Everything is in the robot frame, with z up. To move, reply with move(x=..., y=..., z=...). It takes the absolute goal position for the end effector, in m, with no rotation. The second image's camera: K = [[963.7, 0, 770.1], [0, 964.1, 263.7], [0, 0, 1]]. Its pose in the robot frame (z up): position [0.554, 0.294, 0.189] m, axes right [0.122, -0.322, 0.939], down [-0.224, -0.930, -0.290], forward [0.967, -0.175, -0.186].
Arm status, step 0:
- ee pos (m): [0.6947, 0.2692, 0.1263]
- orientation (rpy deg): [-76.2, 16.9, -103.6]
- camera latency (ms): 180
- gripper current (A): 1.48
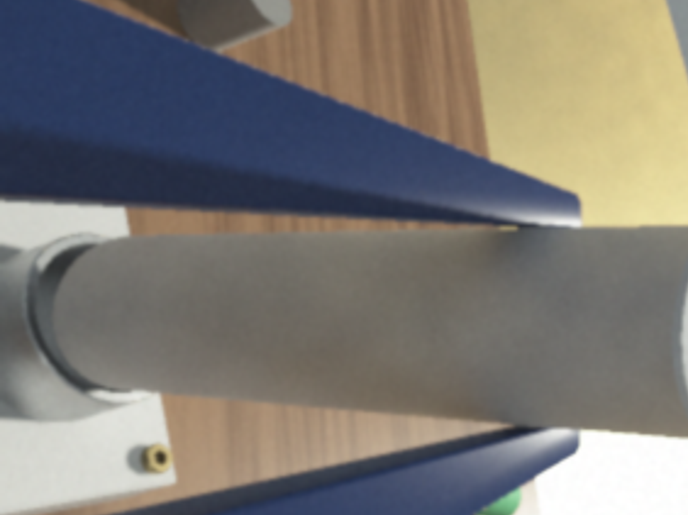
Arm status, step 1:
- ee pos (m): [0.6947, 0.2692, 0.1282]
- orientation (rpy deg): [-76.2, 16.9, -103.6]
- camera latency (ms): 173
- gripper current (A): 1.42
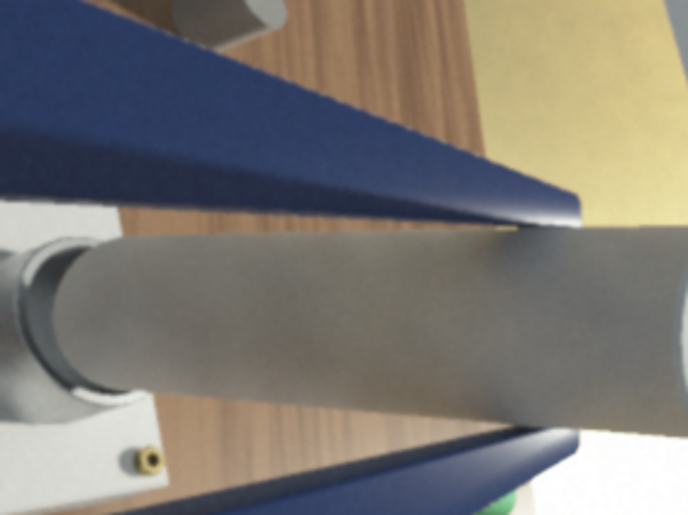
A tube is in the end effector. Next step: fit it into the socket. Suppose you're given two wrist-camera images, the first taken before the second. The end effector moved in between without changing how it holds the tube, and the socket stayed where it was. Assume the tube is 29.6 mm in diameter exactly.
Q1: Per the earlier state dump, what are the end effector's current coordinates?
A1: [0.6947, 0.2692, 0.1282]
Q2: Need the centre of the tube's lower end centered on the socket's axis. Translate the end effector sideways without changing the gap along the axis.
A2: move(x=0.6960, y=0.2700, z=0.1282)
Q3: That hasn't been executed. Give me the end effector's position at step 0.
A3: [0.6947, 0.2692, 0.1263]
